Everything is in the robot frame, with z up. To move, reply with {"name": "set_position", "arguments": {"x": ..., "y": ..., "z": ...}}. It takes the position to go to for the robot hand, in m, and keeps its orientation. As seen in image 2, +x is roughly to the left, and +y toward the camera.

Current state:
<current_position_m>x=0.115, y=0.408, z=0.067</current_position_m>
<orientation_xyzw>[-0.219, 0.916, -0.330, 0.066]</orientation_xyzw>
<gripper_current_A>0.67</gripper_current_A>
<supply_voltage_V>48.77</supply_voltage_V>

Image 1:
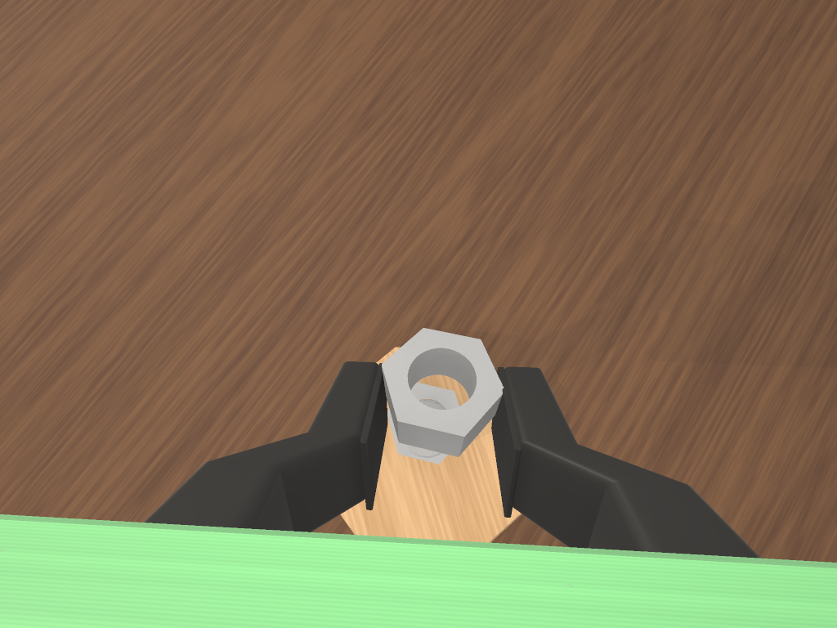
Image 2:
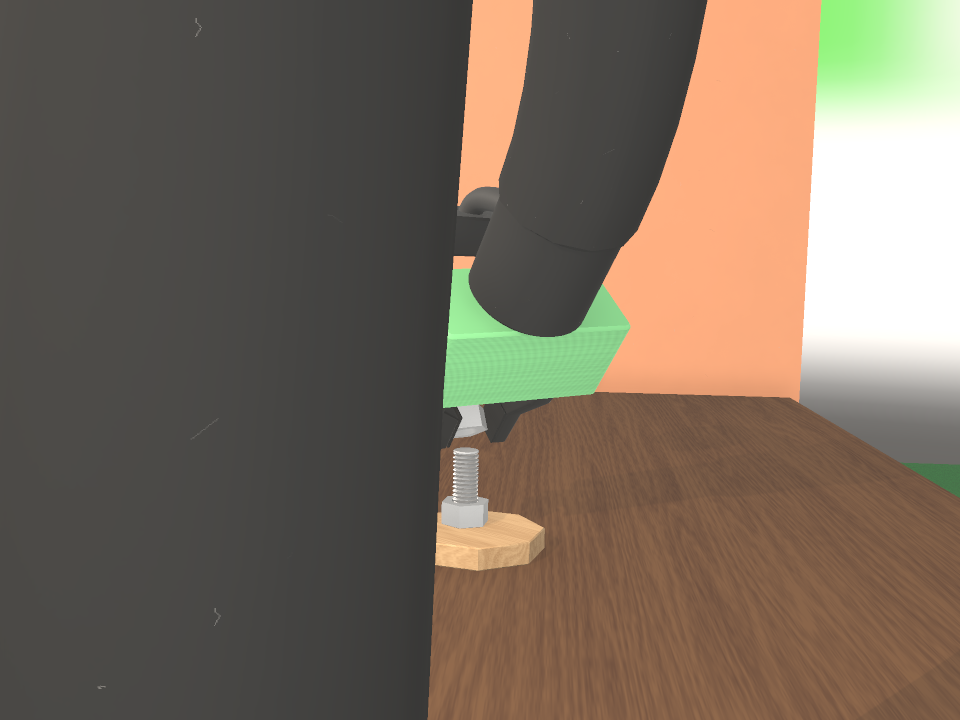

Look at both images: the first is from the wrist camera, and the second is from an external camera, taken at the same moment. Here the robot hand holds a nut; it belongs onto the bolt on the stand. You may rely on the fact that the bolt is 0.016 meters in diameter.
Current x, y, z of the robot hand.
x=0.115, y=0.408, z=0.067
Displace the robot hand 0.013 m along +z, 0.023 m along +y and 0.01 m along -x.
{"name": "set_position", "arguments": {"x": 0.105, "y": 0.431, "z": 0.080}}
